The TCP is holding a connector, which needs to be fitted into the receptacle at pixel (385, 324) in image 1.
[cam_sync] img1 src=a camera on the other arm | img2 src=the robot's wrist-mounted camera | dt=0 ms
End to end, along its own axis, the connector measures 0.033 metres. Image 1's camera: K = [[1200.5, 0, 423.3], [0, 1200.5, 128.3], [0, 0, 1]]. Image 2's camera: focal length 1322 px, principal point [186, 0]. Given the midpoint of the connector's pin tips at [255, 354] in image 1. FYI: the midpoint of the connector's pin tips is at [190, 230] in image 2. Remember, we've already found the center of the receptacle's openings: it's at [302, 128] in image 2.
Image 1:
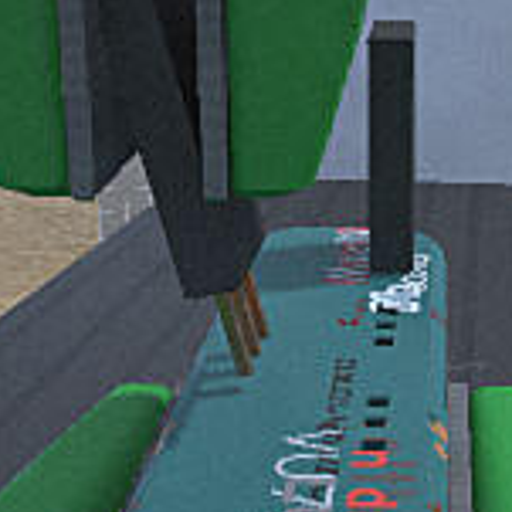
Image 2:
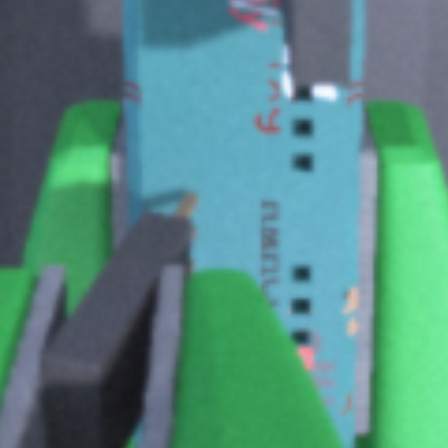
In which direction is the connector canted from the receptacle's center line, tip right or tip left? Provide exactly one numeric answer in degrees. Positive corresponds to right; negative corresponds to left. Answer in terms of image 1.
13.7
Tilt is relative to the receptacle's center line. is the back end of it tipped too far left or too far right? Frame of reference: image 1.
left
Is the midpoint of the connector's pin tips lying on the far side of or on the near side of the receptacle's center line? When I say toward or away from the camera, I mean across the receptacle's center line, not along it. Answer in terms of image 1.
near side
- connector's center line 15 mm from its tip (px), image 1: [205, 189]
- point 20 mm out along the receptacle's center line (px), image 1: [384, 114]
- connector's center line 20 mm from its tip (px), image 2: [124, 340]
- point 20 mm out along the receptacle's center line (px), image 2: [314, 223]
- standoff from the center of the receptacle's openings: 1.4 mm
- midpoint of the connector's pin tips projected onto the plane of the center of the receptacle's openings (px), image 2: [191, 224]
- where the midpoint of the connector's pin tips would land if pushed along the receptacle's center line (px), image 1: [255, 370]
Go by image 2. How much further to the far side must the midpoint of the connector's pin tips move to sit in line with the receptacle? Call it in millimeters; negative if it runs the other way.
-9.7
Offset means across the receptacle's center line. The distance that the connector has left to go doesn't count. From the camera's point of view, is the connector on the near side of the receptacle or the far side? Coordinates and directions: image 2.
The far side.
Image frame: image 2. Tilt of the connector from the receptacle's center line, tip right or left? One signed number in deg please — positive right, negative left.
13.7
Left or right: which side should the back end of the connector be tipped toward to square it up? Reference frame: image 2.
Right
